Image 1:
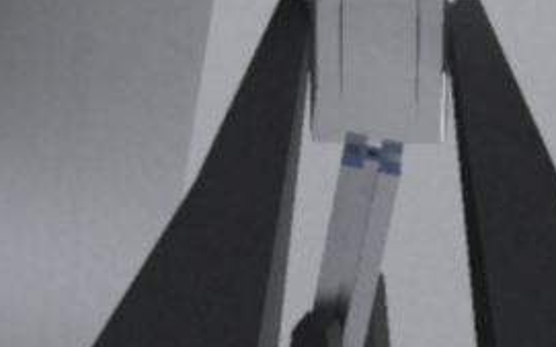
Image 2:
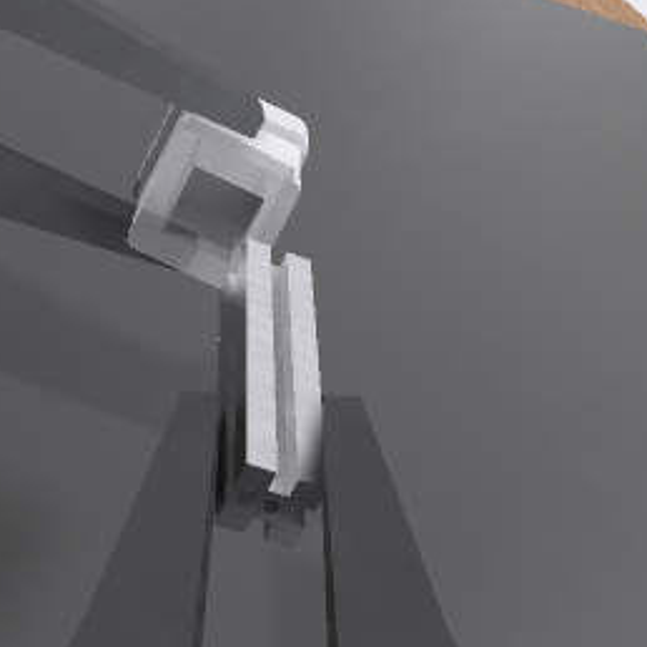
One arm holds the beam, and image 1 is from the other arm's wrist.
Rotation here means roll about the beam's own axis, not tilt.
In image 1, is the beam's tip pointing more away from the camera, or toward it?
Toward
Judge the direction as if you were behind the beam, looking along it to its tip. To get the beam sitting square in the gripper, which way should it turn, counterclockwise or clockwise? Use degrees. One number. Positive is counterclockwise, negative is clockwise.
22.2
